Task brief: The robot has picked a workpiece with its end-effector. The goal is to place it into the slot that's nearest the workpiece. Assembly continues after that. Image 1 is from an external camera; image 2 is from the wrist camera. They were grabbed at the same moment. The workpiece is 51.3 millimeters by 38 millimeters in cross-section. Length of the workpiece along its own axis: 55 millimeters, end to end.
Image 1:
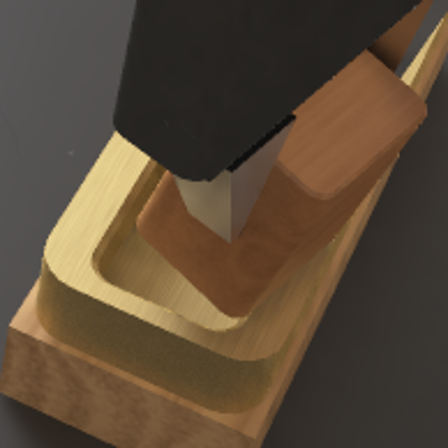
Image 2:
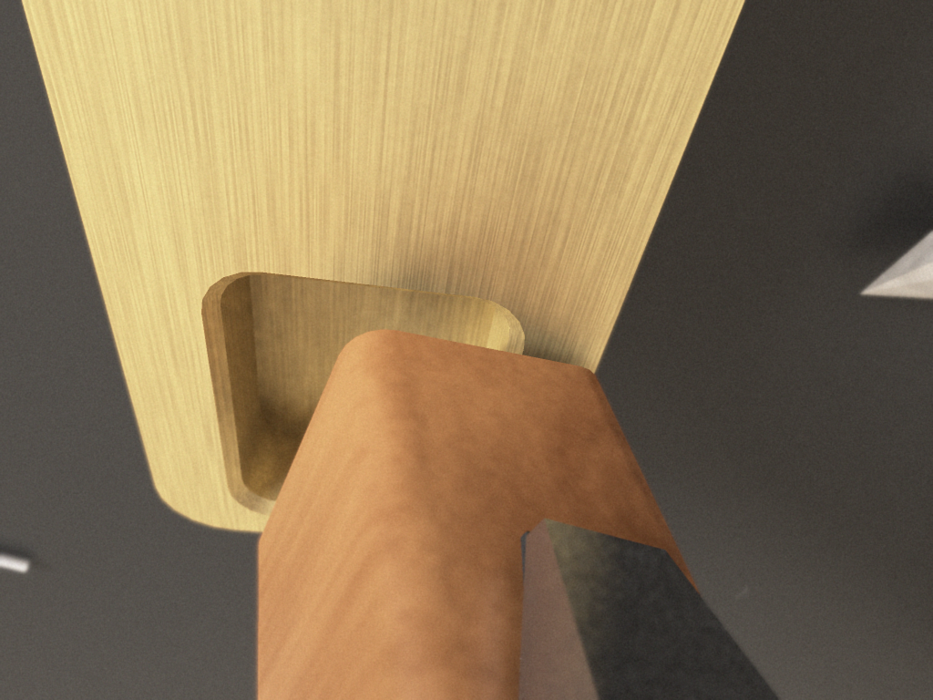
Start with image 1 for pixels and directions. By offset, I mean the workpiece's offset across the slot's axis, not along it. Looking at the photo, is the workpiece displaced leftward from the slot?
No
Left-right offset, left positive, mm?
-9.6 mm
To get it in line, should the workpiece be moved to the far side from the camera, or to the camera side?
To the far side from the camera, 1.2 mm.
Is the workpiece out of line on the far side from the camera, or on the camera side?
On the camera side, 1.2 mm.
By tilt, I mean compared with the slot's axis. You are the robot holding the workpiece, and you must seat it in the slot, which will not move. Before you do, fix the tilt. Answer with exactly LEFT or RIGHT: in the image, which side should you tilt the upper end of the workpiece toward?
LEFT
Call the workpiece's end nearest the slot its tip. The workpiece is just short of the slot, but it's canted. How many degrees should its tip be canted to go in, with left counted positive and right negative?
-12°
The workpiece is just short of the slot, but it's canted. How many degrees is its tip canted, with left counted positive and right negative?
+12°
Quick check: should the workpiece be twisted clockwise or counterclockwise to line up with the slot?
counterclockwise
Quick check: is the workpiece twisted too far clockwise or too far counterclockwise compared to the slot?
clockwise
